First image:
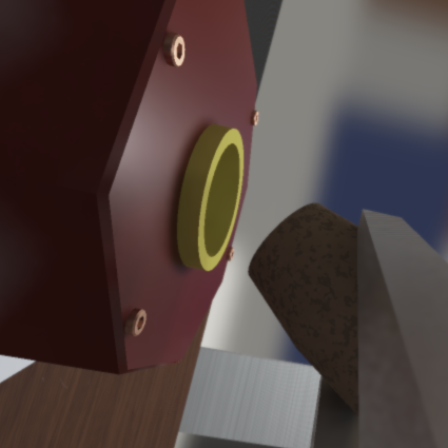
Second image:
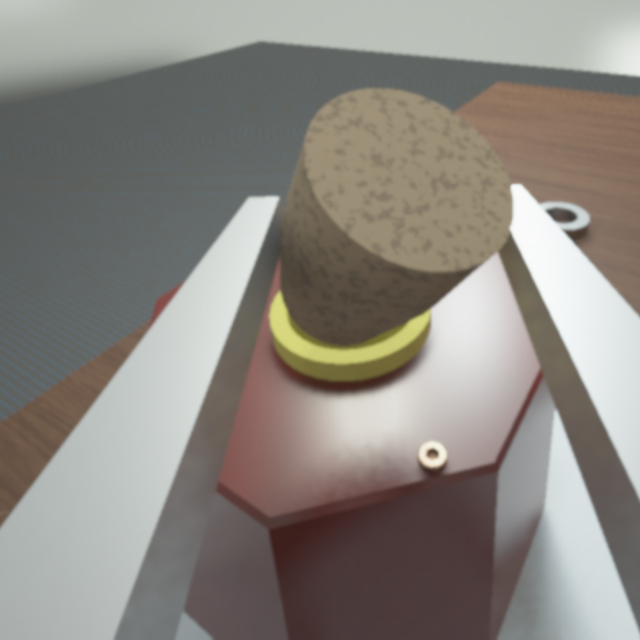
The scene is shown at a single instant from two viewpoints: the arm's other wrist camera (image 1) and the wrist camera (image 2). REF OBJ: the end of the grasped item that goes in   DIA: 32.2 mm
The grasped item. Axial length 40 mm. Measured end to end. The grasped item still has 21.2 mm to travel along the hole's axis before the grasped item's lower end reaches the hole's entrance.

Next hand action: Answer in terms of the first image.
Tilt the grasped item's back end 29 degrees toward the top of the picture and 18 degrees away from the viewer, pivoting on its leading end. Move the grasped item 7 mm toward the top of the picture and 20 mm away from the viewer. Then push it straight in.
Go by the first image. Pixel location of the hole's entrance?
(223, 201)
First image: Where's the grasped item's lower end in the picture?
(287, 241)
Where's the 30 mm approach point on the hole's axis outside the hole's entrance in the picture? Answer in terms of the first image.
(327, 224)
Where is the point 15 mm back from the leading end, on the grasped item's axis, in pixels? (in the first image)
(331, 283)
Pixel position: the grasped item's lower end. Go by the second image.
(339, 286)
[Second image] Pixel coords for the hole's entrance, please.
(351, 303)
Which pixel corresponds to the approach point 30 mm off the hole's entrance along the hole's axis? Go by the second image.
(343, 198)
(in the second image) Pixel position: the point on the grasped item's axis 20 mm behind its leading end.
(372, 235)
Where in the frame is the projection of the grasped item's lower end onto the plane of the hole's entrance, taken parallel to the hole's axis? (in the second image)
(346, 367)
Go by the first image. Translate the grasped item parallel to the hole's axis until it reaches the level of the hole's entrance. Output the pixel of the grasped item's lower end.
(197, 222)
